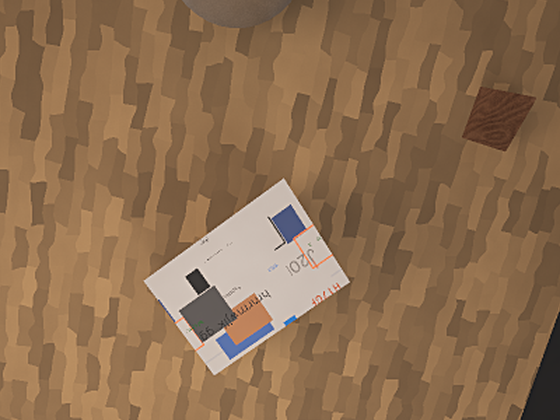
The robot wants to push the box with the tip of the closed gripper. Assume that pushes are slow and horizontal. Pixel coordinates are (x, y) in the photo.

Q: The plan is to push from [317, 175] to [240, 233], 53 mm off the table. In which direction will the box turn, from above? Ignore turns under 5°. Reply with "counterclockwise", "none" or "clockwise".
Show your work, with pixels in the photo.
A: In the photo, it goes mostly left.
The center of mass is at [243, 278].
The push's line passes above the center of mass.
Pushing left, above the center of mass, turns it counterclockwise.
Answer: counterclockwise
